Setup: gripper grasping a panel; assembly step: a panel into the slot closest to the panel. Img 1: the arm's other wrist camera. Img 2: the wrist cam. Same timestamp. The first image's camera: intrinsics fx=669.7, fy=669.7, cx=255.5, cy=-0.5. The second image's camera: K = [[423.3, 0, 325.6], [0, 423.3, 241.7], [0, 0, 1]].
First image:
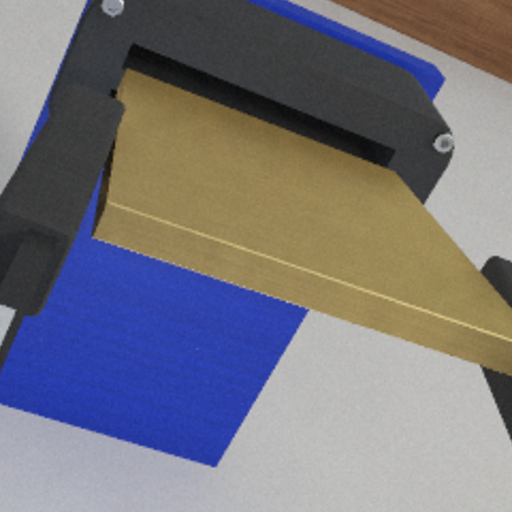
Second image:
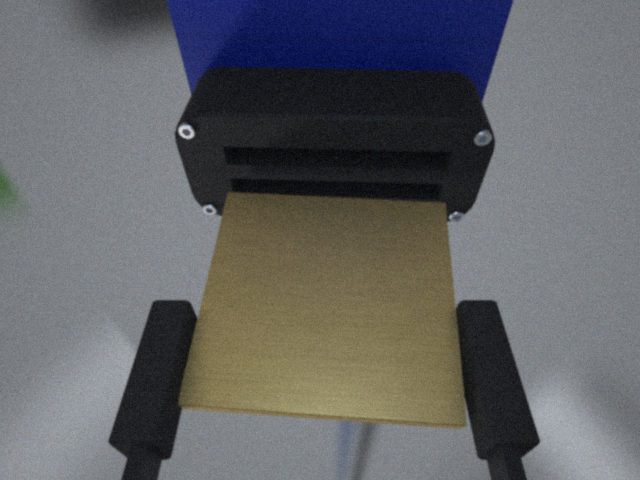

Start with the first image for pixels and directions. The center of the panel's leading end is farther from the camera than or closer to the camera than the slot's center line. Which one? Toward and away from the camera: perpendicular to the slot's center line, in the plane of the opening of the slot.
farther

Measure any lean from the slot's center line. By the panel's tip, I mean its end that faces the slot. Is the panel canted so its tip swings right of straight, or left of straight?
Left

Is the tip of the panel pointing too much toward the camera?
No

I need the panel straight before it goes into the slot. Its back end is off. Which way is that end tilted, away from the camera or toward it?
Toward the camera.

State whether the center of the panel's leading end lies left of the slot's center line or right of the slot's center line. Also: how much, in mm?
1 mm left
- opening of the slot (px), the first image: x=263, y=110
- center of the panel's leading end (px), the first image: x=262, y=132
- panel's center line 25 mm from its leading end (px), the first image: x=281, y=176
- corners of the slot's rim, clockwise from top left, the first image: x=132, y=42, x=396, y=150, x=383, y=172, x=121, y=68
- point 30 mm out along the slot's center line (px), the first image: x=272, y=178
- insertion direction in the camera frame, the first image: [-0.05, -0.30, 0.95]
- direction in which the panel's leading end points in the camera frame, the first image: [-0.15, -0.16, 0.98]
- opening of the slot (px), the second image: x=335, y=189
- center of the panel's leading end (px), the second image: x=335, y=202
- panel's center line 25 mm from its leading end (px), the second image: x=330, y=269
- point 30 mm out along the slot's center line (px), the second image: x=333, y=257
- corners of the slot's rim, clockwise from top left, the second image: x=229, y=178, x=443, y=183, x=439, y=199, x=233, y=193
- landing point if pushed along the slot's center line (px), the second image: x=336, y=185
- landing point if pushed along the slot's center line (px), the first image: x=260, y=115

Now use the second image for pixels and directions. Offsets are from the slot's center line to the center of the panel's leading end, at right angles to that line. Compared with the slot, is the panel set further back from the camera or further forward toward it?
Further forward
